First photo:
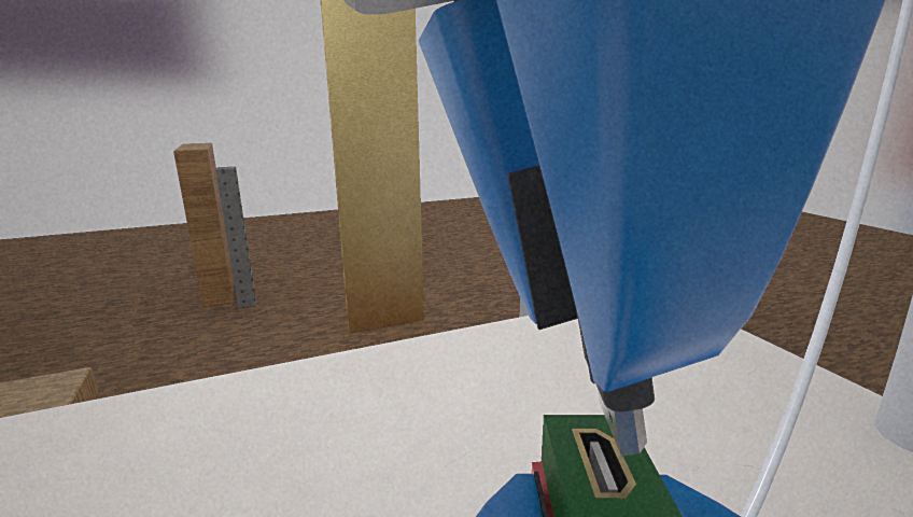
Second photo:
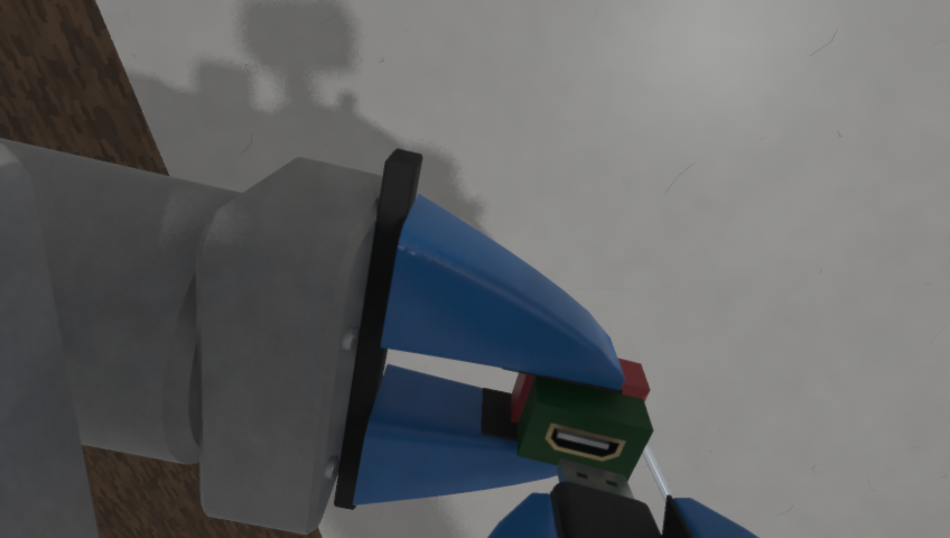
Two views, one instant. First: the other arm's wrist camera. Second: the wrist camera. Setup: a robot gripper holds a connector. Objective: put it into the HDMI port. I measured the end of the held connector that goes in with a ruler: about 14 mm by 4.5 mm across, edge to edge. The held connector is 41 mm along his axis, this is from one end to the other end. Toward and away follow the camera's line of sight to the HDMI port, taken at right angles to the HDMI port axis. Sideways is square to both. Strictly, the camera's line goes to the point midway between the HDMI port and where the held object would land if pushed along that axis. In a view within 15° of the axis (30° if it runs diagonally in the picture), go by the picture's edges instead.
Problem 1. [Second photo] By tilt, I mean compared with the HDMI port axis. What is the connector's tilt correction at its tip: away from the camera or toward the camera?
The tip needs 11° toward the camera.

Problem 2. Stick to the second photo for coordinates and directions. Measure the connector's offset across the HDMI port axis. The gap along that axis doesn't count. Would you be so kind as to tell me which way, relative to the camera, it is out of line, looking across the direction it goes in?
Away from the camera

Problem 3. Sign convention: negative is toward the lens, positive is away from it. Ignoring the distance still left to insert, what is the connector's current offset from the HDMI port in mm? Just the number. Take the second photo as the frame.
3.7

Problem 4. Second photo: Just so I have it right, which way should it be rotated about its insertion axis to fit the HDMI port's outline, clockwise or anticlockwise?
Anticlockwise

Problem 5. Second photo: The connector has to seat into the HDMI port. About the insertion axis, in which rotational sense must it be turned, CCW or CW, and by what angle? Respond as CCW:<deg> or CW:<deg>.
CCW:2
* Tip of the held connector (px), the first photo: [623, 426]
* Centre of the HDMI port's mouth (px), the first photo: [603, 460]
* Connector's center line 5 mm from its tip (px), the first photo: [619, 400]
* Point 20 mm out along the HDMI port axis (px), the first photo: [614, 348]
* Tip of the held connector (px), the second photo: [588, 475]
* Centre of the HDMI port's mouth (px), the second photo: [583, 443]
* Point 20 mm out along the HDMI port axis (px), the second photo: [595, 526]
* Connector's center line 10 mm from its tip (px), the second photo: [599, 508]
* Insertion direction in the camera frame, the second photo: [0.09, -0.42, 0.90]
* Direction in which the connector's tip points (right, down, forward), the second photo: [0.03, -0.23, 0.97]
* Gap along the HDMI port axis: 5.1 mm
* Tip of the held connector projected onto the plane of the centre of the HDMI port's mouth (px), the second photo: [586, 456]
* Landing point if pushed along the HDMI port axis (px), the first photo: [620, 453]
